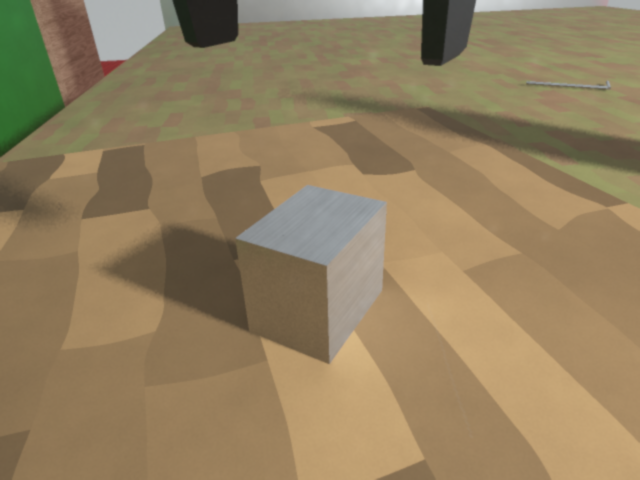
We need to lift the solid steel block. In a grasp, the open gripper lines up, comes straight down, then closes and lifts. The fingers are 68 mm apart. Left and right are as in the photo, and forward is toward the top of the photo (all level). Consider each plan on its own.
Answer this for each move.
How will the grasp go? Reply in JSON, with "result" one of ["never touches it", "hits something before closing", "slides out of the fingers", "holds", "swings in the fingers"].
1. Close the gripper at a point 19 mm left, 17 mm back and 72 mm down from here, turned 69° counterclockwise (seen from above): {"result": "hits something before closing"}
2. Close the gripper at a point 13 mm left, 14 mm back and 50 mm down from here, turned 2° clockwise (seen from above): {"result": "never touches it"}
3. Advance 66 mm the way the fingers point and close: {"result": "holds"}
